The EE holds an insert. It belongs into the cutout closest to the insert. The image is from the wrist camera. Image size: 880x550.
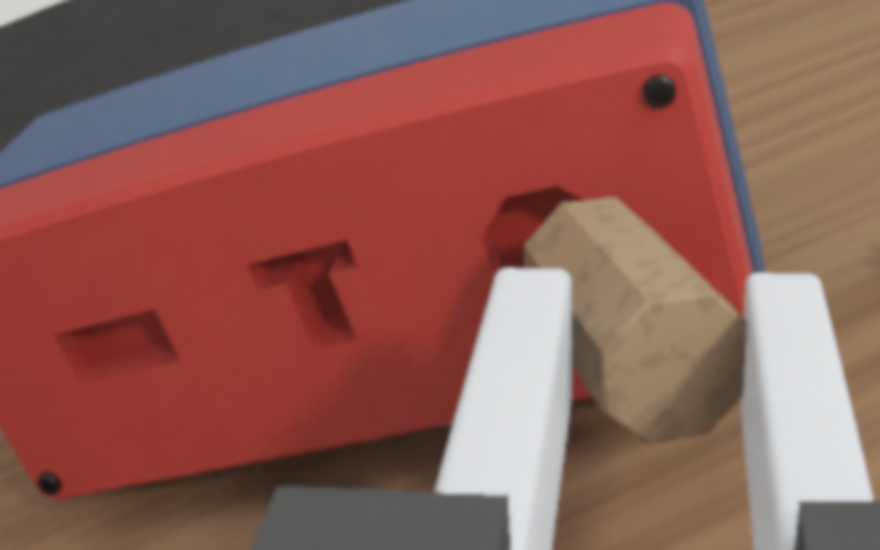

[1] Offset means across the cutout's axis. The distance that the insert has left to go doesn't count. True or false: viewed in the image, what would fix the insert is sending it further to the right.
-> False
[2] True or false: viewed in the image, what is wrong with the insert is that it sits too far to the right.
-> True
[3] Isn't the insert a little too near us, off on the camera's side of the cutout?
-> Yes
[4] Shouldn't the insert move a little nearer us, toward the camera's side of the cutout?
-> No
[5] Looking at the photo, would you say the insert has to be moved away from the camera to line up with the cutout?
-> Yes
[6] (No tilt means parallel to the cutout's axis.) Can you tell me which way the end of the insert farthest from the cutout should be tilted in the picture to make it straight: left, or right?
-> Left
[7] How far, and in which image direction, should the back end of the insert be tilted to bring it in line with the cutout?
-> 19.0° to the left
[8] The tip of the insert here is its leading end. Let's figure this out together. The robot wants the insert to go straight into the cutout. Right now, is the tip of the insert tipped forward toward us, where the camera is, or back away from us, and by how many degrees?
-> Back away from us, 10.7 degrees.
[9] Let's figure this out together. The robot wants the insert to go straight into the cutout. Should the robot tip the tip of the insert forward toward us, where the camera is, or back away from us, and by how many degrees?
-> Forward toward us, 10.7 degrees.
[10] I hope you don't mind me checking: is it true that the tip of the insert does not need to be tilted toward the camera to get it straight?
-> No
